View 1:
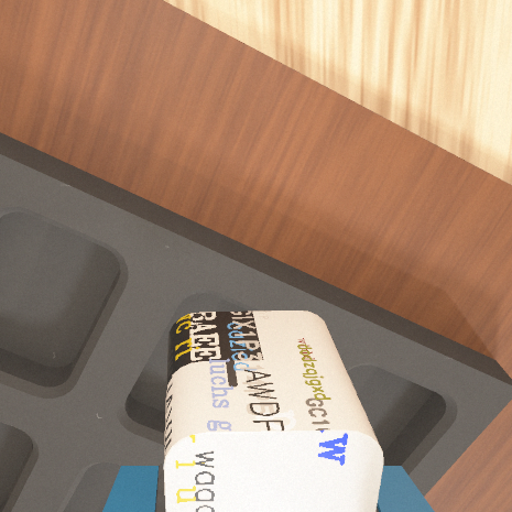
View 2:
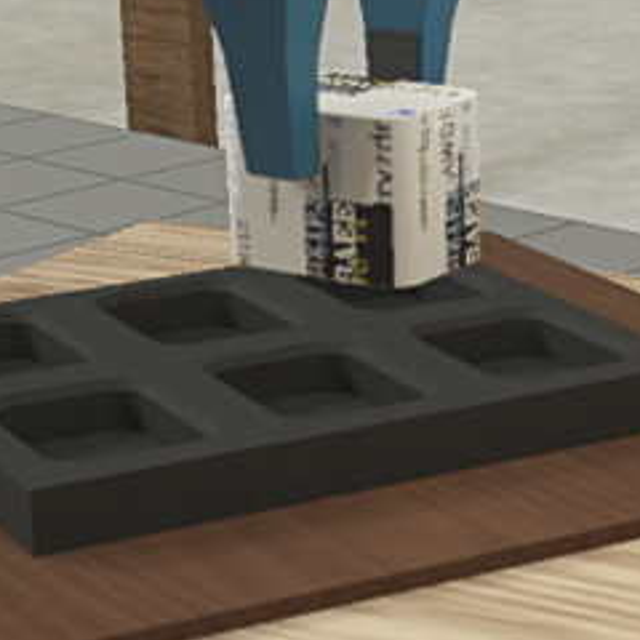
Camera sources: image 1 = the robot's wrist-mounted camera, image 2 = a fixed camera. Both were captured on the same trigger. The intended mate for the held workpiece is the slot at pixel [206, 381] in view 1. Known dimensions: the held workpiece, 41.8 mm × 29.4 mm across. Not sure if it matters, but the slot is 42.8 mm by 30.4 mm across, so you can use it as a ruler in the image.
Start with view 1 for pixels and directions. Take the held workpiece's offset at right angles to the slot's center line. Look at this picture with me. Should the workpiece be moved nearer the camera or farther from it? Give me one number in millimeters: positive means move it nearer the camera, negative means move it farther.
-15 mm
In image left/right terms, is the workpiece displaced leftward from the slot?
No
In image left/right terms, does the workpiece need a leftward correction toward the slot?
Yes
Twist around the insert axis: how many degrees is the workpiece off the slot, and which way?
27°, counterclockwise
